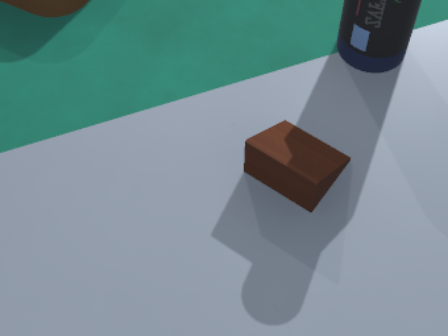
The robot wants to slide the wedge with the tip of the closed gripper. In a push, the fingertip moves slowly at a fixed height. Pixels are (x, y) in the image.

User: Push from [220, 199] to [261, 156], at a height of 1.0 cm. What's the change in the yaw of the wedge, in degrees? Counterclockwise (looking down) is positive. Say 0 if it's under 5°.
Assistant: -25
